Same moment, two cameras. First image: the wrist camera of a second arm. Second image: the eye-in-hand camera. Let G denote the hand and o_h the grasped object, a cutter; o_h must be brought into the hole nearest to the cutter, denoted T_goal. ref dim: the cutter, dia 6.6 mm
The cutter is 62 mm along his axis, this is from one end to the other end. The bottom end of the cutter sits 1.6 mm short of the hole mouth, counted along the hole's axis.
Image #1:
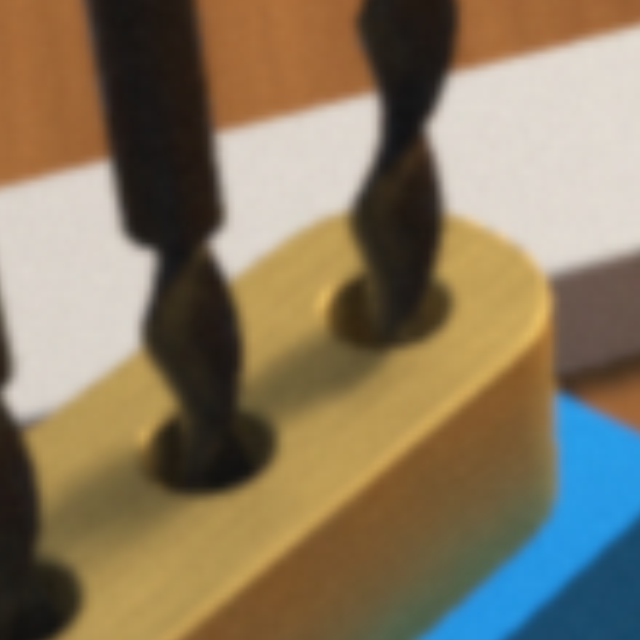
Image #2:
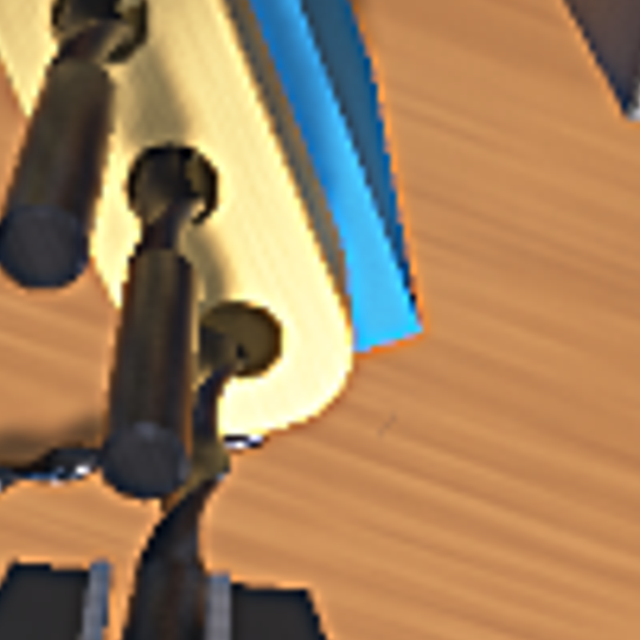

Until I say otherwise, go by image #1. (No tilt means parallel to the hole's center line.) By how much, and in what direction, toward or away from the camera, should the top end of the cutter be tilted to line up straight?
2° away from the camera
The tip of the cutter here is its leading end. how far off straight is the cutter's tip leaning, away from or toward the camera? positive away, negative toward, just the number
+2°
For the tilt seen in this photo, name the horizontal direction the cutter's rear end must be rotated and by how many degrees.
Left, 6°
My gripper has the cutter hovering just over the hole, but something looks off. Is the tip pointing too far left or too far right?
Too far left.
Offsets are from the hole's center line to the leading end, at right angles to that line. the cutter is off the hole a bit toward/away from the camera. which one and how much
toward, 2.2 mm
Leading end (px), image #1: (390, 308)
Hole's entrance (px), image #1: (386, 306)
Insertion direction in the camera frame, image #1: [-0.01, 0.73, 0.68]
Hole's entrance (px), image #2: (238, 341)
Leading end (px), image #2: (217, 343)
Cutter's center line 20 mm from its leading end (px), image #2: (193, 472)
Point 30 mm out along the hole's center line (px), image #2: (235, 522)
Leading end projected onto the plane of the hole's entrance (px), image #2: (217, 335)
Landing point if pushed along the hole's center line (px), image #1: (392, 326)
